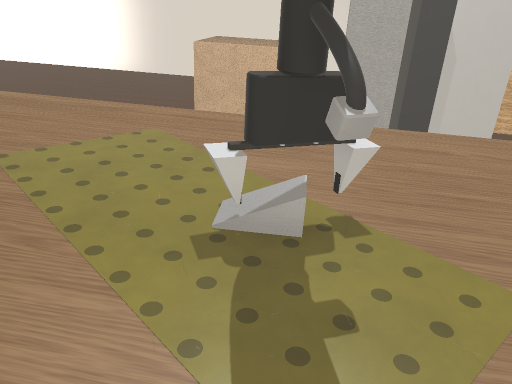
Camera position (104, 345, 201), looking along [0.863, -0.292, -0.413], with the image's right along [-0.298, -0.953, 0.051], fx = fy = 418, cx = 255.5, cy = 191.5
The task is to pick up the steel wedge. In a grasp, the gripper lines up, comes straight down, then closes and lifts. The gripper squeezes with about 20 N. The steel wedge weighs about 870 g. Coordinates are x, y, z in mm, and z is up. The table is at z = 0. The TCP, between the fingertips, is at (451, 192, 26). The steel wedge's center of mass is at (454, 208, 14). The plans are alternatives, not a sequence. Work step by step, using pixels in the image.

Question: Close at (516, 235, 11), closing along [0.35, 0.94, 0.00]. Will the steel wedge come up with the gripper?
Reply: Open fingertips: (185, 184) and (277, 190)
Their height above the table: 11 mm
Way in: clear.
Between the pads: nothing. They close 14 mm to the side of it.
Answer: No

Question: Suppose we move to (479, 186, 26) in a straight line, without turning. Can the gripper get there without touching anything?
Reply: Path of the gripper's tip: (289, 197) to (284, 185)
Height above the table: 26 mm to 26 mm
Nothing is in the way.
Answer: Yes.

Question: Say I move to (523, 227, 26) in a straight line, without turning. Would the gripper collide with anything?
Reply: Path of the gripper's tip: (289, 197) to (237, 172)
Height above the table: 26 mm to 26 mm
Nothing is in the way.
Answer: No

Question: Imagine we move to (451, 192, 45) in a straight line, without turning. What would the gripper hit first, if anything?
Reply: Path of the gripper's tip: (289, 197) to (291, 179)
Height above the table: 26 mm to 45 mm
Nothing is in the way.
Answer: Nothing
